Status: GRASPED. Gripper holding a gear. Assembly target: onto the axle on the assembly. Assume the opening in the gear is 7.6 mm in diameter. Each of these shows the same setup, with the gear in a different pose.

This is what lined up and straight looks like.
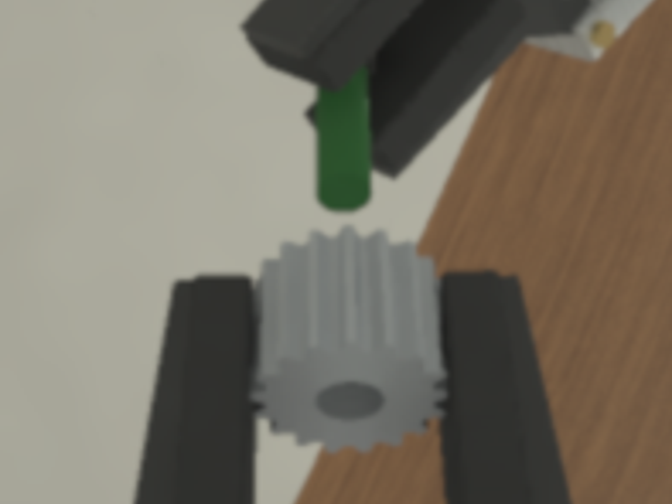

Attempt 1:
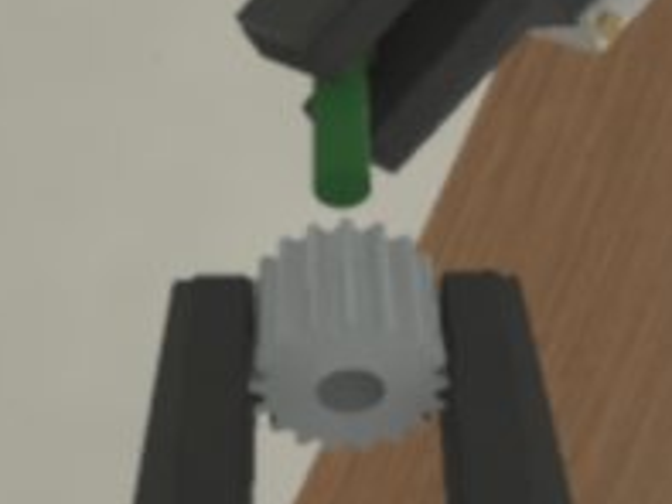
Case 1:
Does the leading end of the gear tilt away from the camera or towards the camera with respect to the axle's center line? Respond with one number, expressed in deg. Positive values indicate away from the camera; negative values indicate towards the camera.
6.1
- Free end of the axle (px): (342, 188)

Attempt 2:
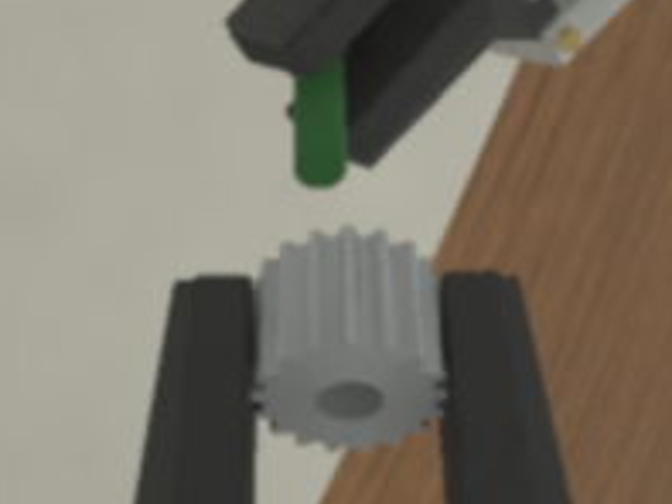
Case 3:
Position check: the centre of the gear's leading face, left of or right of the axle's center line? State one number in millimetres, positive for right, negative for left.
2.9
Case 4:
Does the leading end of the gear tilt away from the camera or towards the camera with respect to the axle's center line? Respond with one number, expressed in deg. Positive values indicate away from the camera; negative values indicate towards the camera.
-5.1
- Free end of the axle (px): (320, 169)

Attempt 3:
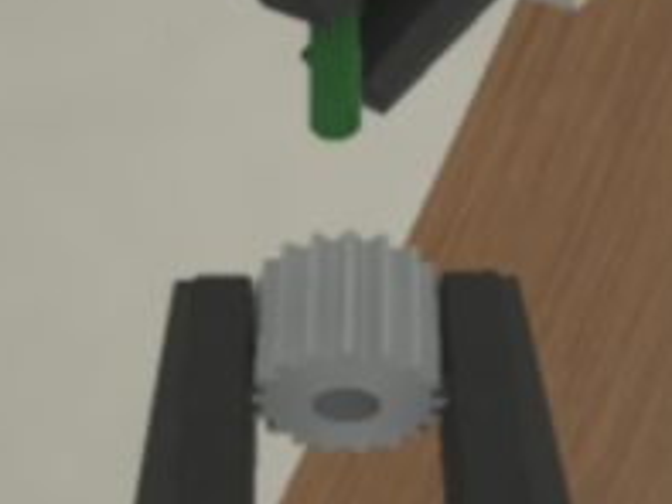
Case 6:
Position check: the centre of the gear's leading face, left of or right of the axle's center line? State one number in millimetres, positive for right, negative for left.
1.4
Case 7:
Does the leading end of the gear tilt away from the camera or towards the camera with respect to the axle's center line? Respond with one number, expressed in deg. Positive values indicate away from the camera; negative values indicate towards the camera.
-2.2
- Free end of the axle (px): (334, 122)

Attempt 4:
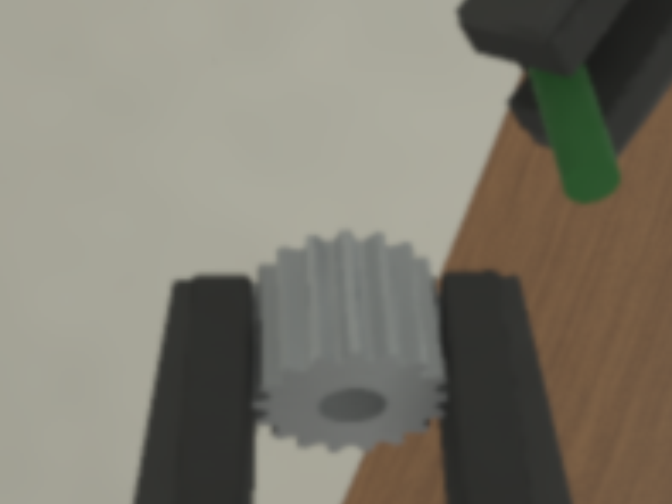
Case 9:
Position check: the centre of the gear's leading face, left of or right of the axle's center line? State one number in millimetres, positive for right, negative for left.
-31.6
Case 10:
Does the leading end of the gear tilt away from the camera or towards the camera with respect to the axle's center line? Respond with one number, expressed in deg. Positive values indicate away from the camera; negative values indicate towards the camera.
-3.1
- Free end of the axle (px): (592, 182)
